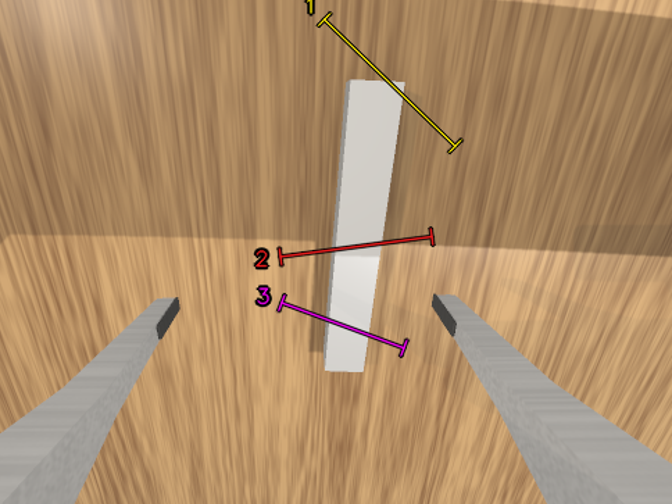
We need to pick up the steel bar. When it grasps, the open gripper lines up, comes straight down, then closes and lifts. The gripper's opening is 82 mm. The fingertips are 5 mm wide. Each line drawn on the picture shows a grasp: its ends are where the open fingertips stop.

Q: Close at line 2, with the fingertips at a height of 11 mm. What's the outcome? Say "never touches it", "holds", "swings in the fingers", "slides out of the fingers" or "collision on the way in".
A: holds
